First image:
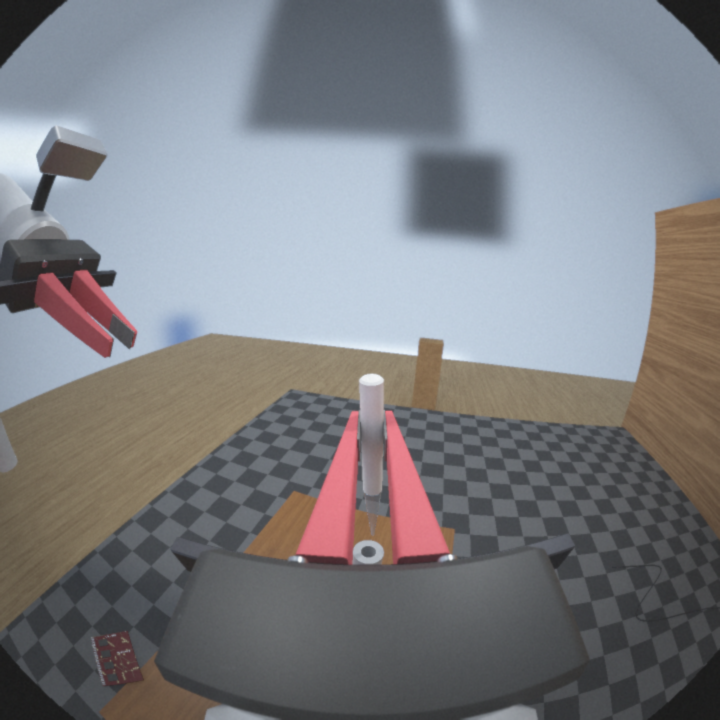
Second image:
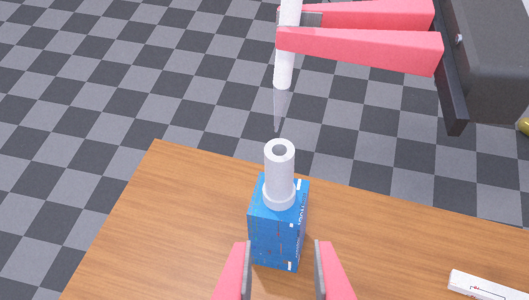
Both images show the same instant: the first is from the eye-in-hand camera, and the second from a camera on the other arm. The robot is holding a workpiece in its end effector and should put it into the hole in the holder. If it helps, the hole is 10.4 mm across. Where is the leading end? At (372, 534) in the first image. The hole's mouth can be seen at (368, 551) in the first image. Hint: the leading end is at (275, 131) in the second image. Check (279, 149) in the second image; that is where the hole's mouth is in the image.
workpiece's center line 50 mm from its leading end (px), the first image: (372, 483)
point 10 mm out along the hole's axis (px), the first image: (369, 543)
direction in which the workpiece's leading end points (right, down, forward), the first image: [0.03, 0.94, 0.35]
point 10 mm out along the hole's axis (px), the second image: (279, 140)
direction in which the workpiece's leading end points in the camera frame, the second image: [-0.05, 0.58, 0.82]
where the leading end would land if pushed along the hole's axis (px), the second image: (275, 147)
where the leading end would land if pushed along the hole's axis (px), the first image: (370, 549)
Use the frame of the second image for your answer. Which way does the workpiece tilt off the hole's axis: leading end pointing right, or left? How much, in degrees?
left, 4 degrees
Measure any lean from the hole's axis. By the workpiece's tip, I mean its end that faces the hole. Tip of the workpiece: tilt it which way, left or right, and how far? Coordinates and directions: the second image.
4° to the right
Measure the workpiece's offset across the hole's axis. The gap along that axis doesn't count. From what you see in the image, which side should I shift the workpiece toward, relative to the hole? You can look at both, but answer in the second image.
The right
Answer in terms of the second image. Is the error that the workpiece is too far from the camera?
Yes
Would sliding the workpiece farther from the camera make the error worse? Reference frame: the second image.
Yes
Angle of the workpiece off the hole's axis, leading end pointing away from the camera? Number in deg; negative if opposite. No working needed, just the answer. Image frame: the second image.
4
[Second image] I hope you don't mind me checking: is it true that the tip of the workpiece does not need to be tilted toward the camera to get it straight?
No
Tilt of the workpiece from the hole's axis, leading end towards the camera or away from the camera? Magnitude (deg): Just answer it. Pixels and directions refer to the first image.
away, 5 degrees
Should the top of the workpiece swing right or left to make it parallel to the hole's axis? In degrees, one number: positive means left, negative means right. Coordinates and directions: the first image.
-4
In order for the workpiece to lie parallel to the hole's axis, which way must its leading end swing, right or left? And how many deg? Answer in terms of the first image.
left, 4 degrees
